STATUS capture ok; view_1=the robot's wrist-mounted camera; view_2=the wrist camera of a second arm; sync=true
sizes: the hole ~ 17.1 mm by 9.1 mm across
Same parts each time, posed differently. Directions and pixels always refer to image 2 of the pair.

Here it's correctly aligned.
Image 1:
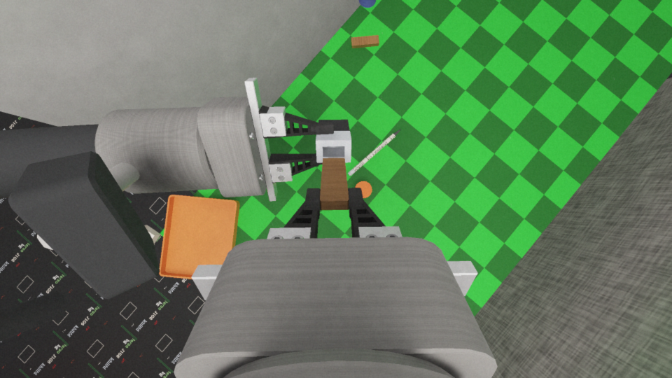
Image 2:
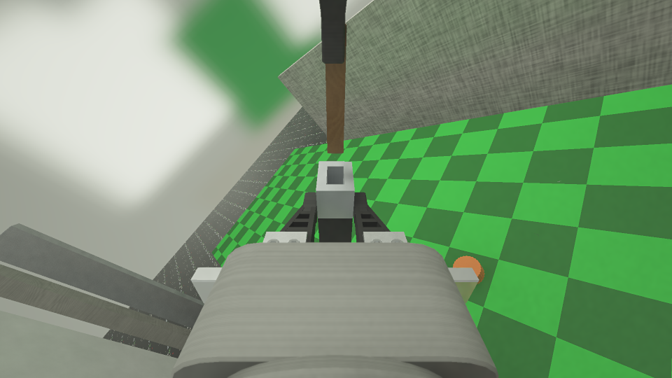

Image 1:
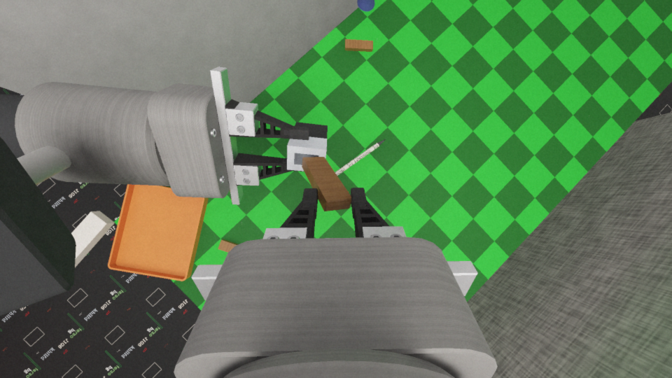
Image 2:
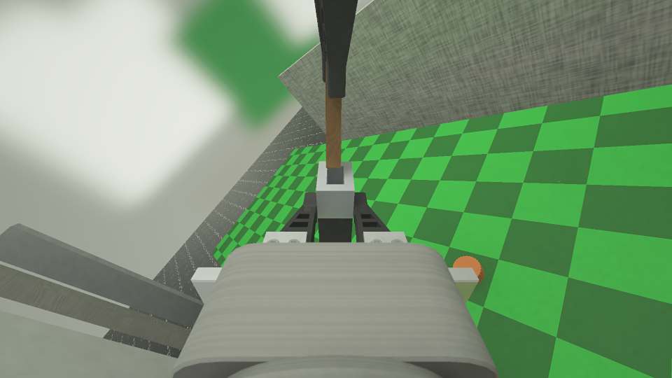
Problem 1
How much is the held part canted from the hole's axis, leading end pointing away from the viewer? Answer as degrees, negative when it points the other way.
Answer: -21

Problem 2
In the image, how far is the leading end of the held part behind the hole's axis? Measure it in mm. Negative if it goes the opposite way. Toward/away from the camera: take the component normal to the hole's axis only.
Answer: 4.7

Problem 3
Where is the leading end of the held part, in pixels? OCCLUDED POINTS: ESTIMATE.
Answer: [333, 165]

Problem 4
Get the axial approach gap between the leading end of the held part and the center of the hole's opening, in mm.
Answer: 2.6

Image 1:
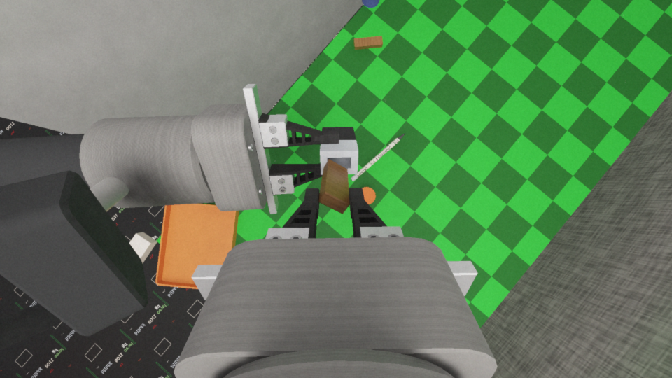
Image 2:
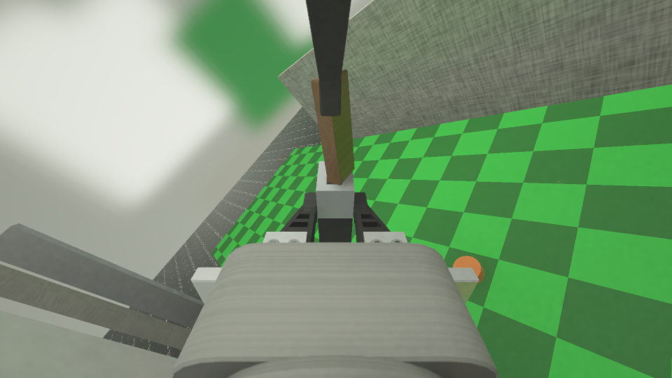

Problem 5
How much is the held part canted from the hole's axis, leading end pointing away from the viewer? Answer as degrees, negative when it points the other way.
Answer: 2

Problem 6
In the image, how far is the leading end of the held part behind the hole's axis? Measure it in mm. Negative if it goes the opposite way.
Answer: -2.5

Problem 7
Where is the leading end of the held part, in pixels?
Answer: [341, 176]

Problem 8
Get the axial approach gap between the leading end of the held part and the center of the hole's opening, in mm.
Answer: 1.0

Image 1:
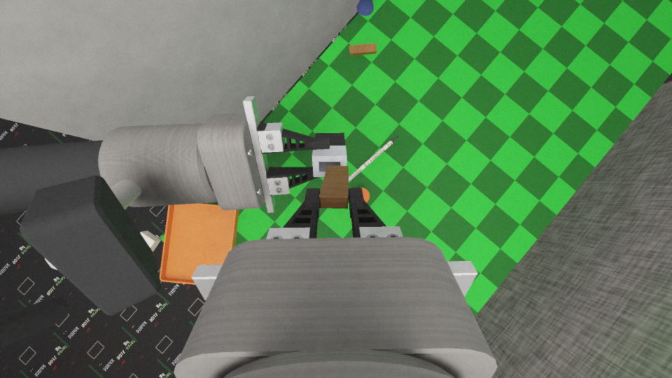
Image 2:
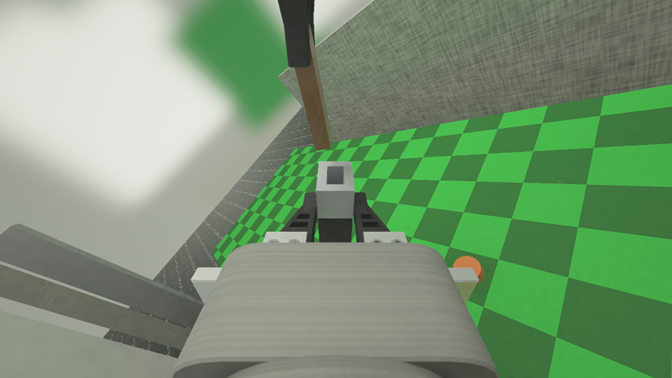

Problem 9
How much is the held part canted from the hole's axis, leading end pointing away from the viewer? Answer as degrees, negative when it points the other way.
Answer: 4

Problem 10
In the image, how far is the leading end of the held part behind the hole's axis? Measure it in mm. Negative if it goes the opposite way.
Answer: 6.4

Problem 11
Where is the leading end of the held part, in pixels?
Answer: [323, 142]

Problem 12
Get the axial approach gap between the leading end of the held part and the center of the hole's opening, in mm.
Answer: 15.8

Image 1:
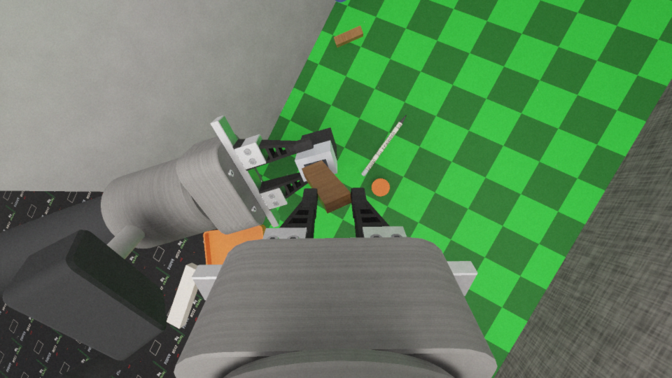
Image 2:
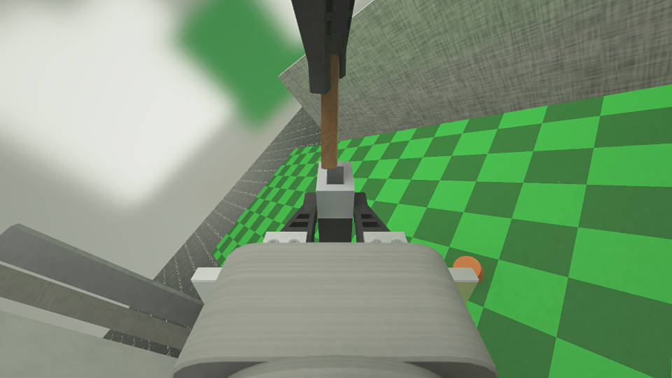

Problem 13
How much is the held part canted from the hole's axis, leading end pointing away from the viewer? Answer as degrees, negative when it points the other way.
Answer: -21

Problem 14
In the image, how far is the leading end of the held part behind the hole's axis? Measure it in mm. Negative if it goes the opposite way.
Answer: -1.4

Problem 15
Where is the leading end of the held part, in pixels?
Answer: [329, 166]

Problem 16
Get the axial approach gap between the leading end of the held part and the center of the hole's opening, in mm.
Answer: 6.2
